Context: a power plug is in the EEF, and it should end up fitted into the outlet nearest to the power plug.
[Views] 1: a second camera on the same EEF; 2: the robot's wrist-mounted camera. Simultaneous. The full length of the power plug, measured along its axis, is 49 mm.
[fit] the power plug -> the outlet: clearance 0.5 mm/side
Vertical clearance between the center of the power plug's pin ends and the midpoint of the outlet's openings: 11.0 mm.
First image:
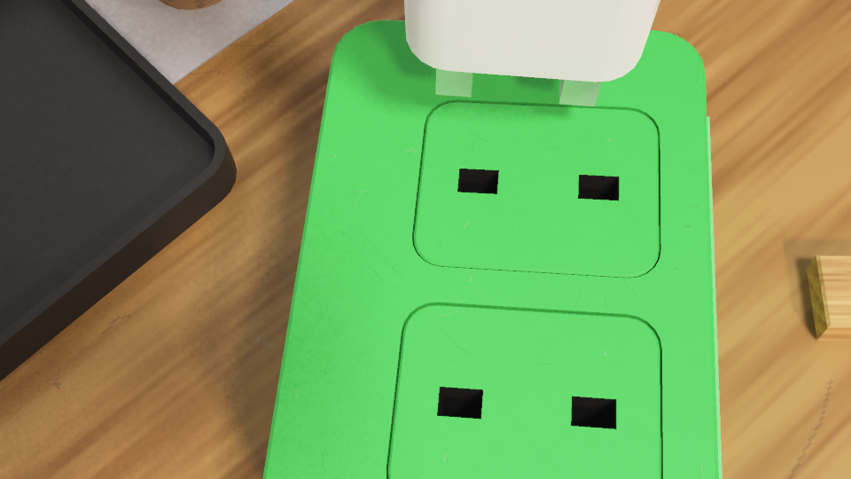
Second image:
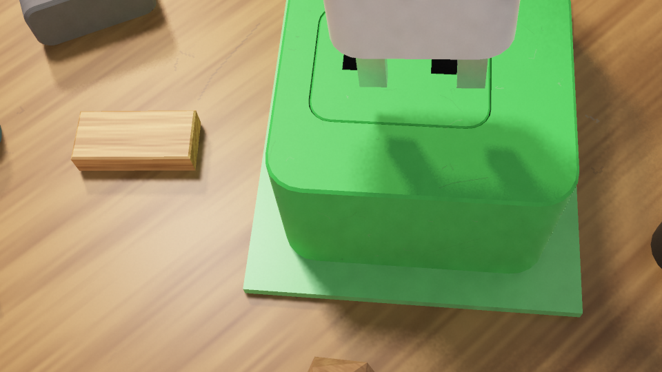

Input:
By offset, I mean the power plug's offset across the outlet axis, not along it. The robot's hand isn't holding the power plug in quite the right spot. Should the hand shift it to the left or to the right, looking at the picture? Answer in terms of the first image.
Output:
It should shift it to the right.

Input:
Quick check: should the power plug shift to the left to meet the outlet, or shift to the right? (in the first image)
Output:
It should shift to the right.

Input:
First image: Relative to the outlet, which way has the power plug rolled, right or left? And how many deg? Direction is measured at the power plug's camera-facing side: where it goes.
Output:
0°

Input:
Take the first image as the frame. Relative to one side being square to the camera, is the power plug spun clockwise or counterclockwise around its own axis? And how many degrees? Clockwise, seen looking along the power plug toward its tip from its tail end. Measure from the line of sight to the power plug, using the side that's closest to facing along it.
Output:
counterclockwise, 4°

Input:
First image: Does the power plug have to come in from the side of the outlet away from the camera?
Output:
Yes

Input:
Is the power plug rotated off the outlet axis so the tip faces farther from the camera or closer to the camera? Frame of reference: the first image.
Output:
farther

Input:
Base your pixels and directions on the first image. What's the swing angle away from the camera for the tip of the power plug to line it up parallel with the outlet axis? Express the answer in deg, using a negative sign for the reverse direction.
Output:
-3

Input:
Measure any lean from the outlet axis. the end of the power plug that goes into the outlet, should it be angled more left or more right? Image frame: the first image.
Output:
right

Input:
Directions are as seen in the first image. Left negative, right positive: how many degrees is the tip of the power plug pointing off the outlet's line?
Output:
-3°
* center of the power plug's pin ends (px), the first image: (515, 92)
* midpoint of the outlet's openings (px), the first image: (538, 184)
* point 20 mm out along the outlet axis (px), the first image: (543, 125)
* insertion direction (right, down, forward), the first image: [0.06, 0.44, 0.90]
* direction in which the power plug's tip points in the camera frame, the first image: [0.01, 0.38, 0.92]
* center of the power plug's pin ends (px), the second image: (421, 82)
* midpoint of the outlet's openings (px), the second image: (401, 63)
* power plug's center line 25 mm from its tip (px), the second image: (420, 6)
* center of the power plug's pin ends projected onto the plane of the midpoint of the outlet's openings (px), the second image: (419, 107)
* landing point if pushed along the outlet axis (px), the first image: (514, 125)

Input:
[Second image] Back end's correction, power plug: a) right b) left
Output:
a

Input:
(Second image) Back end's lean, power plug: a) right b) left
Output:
b
